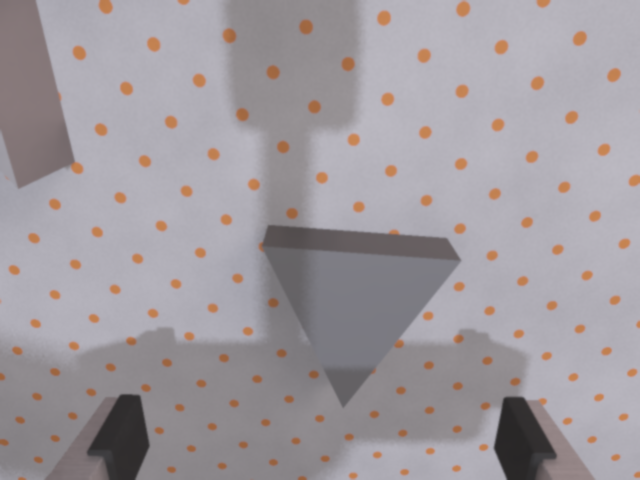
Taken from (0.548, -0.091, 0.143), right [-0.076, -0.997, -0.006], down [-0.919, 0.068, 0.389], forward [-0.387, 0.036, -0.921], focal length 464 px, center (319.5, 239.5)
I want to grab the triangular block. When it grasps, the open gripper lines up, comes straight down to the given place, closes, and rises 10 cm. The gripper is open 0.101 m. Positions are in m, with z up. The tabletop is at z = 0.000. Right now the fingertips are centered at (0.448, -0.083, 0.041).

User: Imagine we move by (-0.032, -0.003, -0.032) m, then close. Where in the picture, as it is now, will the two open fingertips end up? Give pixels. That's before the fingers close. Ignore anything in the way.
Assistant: (202, 422) and (470, 424)

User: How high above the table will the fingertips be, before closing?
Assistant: 0.009 m

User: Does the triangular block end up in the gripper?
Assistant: No
